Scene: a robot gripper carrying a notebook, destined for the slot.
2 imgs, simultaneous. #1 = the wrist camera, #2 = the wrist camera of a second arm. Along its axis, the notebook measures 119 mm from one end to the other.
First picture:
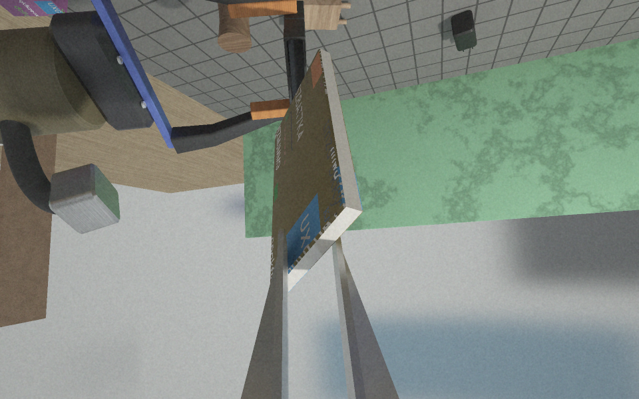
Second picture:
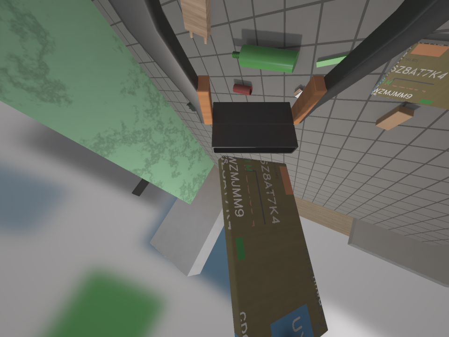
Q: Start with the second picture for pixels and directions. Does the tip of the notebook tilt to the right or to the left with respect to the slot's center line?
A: Left
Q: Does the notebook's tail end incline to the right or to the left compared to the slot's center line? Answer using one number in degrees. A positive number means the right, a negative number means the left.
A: 5.4
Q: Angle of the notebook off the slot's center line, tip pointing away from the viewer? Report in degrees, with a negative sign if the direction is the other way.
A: -2.4
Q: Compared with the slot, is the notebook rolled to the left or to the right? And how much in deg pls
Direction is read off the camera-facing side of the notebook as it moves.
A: Right, 28.2°
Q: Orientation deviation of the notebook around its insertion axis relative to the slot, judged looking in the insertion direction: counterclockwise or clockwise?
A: clockwise
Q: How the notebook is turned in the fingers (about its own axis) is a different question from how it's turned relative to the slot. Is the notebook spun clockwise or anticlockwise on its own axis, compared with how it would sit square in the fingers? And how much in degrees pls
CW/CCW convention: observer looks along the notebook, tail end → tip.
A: Clockwise, 28.2°
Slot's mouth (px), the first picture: (297, 90)
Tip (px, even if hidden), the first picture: (300, 98)
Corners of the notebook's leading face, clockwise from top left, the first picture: (319, 49), (329, 54), (284, 137), (276, 134)
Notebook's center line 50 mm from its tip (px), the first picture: (303, 148)
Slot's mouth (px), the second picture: (253, 150)
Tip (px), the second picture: (255, 161)
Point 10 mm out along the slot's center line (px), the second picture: (254, 161)
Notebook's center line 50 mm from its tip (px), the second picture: (267, 225)
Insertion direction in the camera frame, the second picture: [0.00, -0.94, 0.35]
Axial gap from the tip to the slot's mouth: 9.3 mm
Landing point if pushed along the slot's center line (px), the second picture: (254, 151)
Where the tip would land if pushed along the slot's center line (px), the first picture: (300, 89)
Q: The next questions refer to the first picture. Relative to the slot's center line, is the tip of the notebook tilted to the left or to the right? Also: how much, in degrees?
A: Left, 0.9°
